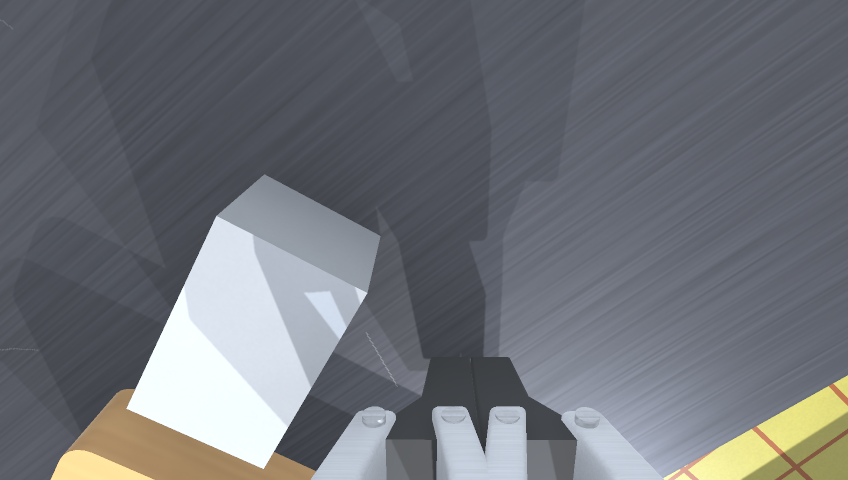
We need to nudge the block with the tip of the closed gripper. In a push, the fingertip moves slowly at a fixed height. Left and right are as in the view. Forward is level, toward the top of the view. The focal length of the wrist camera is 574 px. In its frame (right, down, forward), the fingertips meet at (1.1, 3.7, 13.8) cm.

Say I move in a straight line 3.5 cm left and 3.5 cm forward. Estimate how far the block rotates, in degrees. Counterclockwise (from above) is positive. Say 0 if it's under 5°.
30

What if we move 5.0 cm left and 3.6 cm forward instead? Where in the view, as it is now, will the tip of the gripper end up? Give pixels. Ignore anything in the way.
(246, 257)
